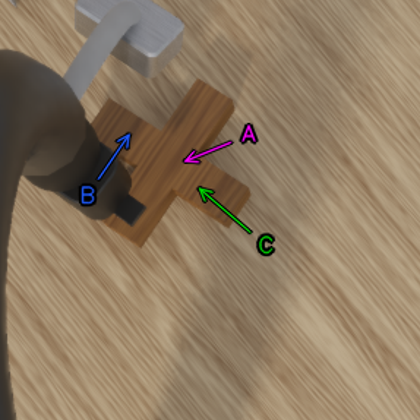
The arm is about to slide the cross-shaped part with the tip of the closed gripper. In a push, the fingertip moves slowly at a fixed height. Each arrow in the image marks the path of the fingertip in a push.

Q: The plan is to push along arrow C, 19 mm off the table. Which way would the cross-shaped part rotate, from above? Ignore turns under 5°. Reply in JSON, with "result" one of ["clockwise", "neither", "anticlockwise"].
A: {"result": "neither"}
